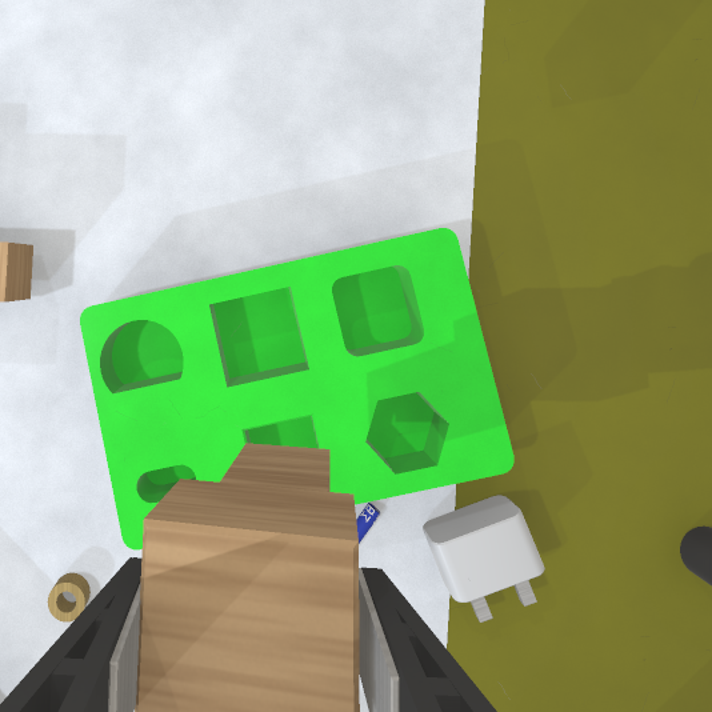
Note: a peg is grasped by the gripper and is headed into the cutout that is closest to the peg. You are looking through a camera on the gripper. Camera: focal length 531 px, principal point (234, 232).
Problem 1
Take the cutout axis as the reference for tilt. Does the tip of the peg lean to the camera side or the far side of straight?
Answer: It leans to the far side, by 5°.
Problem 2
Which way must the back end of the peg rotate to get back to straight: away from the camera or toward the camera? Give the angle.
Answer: Away from the camera, 5°
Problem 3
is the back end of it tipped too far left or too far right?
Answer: left
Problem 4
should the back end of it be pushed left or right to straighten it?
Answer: right
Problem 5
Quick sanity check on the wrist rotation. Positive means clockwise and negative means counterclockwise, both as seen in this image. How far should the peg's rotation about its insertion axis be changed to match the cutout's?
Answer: -14°
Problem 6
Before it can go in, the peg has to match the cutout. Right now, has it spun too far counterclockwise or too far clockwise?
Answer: clockwise
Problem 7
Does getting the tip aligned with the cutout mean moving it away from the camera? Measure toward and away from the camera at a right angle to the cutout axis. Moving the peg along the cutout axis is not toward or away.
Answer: yes
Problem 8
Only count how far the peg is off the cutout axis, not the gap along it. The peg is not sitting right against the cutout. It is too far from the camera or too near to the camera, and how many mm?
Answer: Too near to the camera, by 13.9 mm.
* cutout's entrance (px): (286, 458)
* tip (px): (286, 490)
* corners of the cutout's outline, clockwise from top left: (244, 430), (312, 416), (328, 486), (259, 501)
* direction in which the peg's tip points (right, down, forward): [0.18, 0.15, 0.97]
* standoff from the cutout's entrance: 69.9 mm
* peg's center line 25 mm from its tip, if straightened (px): (291, 526)
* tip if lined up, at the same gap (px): (296, 533)
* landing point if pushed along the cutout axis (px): (279, 428)
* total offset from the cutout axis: 13.9 mm
